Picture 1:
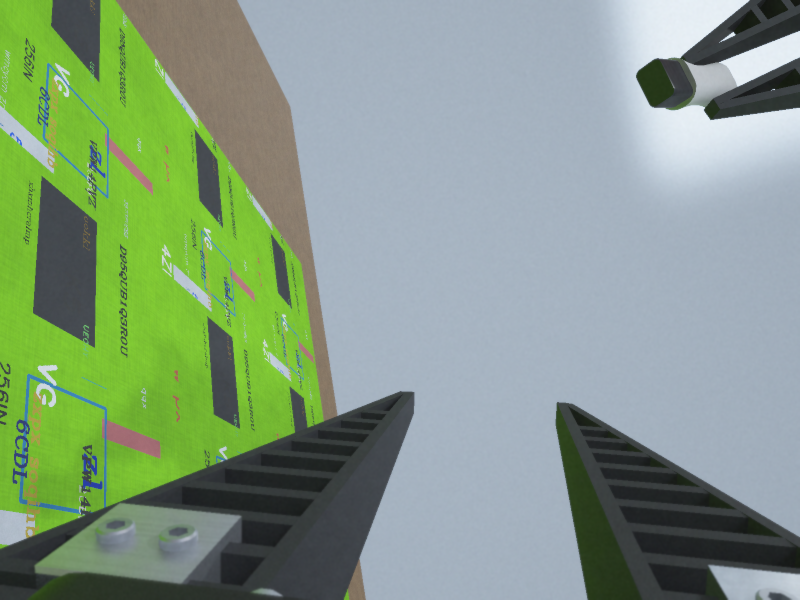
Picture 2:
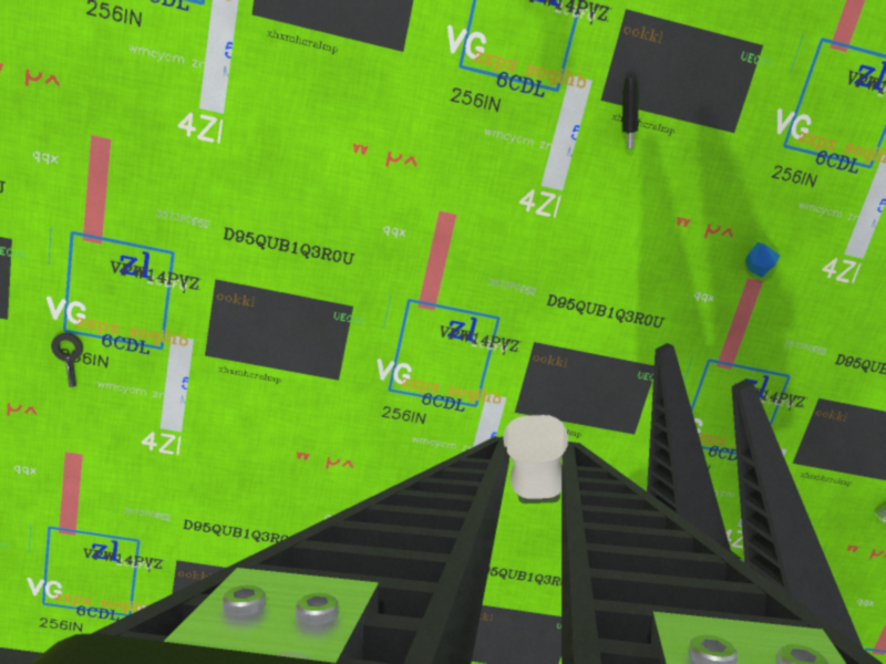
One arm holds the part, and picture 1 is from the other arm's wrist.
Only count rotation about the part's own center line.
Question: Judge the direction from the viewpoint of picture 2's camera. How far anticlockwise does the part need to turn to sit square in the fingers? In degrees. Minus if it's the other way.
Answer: -7
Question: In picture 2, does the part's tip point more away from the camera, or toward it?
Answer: Away
